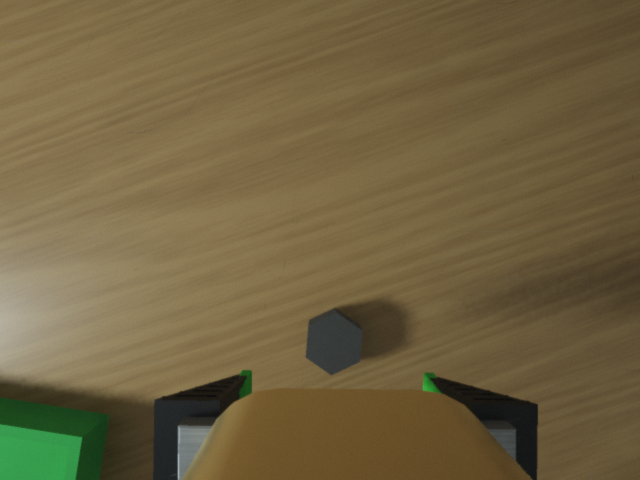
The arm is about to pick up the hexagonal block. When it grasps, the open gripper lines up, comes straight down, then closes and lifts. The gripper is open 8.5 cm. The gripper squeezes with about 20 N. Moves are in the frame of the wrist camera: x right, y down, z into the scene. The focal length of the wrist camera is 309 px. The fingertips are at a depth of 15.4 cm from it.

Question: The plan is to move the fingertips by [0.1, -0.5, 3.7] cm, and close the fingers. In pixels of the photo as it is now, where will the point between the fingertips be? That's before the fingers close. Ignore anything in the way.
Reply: [336, 346]

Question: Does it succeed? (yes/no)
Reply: no

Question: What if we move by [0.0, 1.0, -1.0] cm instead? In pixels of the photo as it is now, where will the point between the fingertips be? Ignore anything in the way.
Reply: [338, 414]
